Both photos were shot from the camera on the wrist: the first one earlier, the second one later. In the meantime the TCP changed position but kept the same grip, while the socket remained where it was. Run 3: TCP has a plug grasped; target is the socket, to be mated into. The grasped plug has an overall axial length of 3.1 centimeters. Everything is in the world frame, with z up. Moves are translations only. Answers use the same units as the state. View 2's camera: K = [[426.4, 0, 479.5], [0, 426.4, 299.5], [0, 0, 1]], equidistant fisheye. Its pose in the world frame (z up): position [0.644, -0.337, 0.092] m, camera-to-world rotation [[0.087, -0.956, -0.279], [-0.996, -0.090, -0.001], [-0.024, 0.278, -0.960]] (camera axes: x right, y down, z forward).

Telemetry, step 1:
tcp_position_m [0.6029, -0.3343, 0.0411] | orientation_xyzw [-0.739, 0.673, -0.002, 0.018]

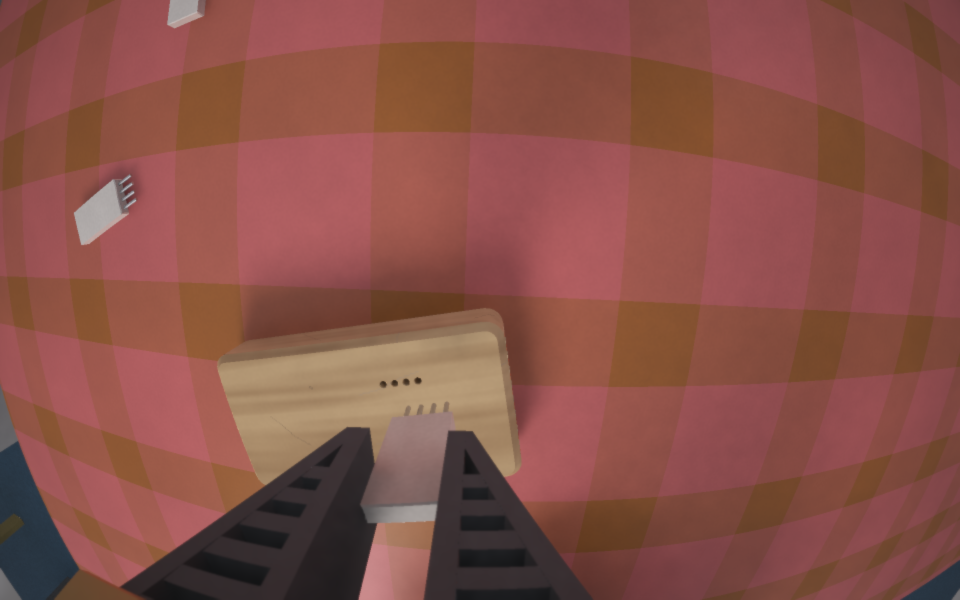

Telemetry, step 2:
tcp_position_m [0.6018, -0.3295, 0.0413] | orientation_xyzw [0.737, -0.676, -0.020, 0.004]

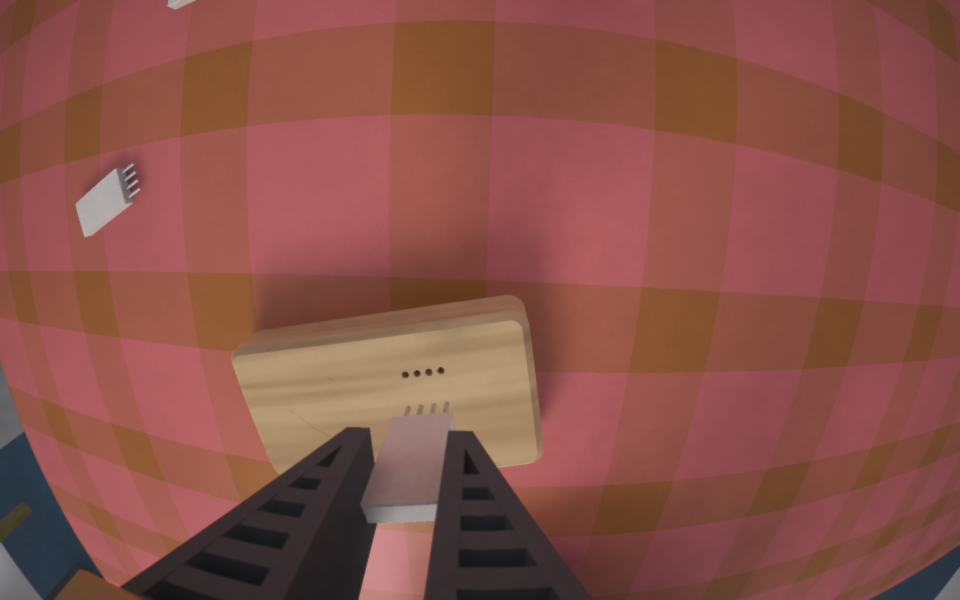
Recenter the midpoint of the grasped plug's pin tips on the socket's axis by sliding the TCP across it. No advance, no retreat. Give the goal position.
[0.6054, -0.3274, 0.0413]

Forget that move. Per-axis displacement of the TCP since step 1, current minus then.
[-0.0011, 0.0048, 0.0002]

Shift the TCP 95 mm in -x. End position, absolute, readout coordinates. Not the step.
[0.5068, -0.3295, 0.0413]
